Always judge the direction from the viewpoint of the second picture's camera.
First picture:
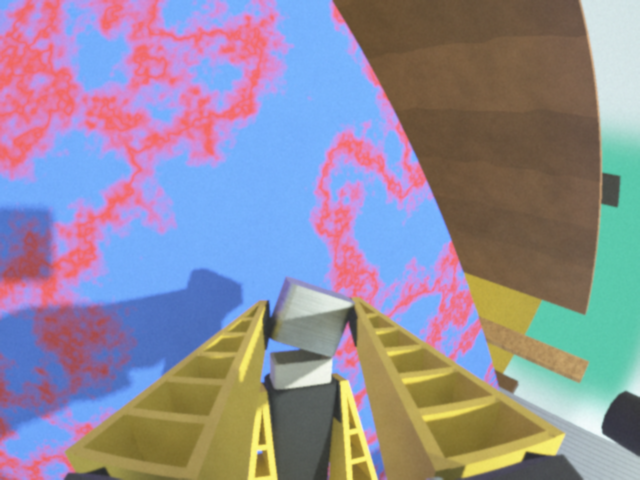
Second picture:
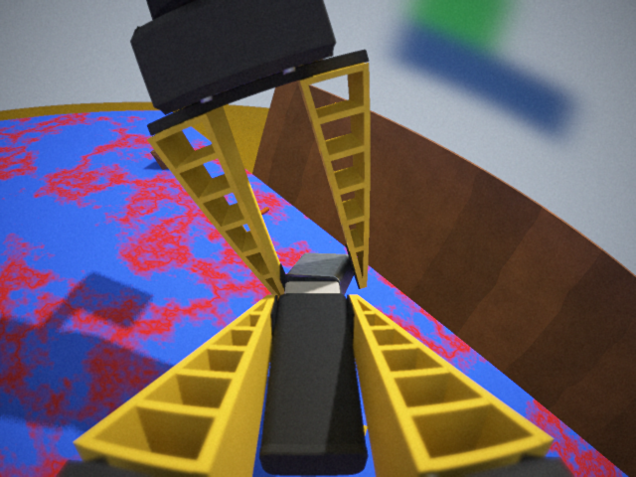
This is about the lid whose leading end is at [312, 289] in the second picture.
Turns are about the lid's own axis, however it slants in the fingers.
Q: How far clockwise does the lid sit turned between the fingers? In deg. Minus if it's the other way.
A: 10
